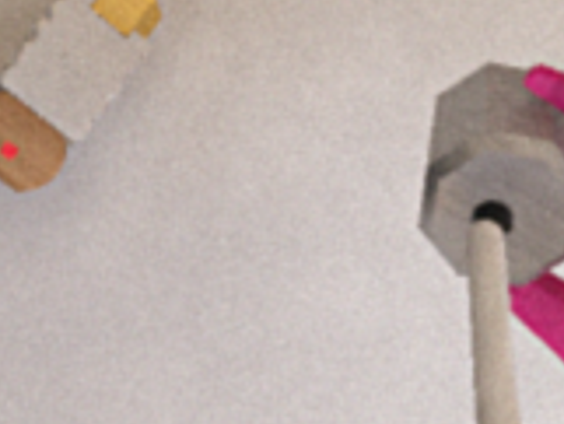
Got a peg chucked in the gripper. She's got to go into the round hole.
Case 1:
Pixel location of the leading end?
(484, 237)
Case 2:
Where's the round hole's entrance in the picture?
(492, 219)
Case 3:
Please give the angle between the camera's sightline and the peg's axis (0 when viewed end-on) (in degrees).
29°
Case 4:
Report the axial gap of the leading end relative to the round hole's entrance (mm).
7.0 mm
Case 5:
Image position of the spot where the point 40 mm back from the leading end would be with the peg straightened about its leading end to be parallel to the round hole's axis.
(474, 402)
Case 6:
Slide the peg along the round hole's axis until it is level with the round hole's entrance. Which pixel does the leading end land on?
(485, 214)
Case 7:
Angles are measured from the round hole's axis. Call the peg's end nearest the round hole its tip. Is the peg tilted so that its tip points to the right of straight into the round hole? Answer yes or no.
no
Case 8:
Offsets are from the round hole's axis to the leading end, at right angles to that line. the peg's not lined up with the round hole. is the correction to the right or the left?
to the right
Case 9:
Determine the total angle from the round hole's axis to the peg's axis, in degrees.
4°
